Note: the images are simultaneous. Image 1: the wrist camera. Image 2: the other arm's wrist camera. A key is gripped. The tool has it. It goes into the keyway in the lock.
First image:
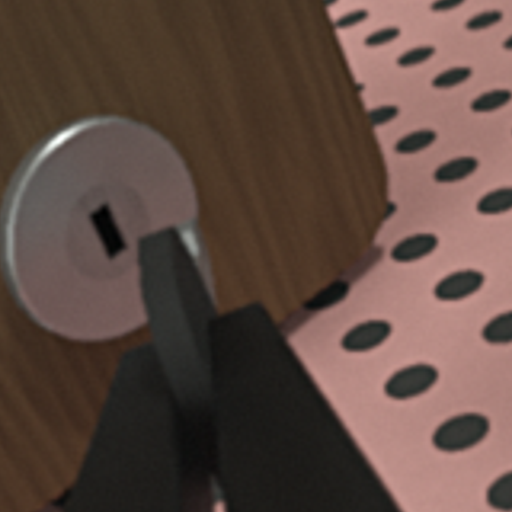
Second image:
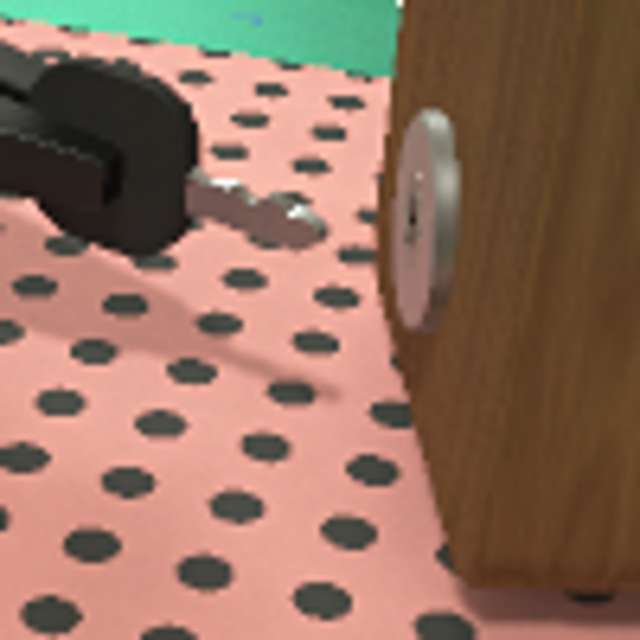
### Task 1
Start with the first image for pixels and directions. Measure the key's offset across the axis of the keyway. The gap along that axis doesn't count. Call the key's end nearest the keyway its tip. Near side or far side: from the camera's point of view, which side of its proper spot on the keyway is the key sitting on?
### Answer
Far side
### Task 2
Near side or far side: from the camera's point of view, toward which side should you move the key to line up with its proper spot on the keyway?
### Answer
Near side
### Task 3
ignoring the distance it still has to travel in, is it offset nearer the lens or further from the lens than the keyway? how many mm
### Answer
further from the lens, 2.8 mm
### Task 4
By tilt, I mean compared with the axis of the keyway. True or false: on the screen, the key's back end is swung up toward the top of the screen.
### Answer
False
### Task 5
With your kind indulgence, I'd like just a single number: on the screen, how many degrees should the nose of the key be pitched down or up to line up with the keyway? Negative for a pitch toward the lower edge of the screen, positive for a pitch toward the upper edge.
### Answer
-23°
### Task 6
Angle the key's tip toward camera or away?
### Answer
toward
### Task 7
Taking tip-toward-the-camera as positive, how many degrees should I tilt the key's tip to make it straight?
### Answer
26 degrees
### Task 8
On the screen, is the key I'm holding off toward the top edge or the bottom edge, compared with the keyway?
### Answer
top
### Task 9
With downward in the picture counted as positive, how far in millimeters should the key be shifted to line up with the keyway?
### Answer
+3.2 mm
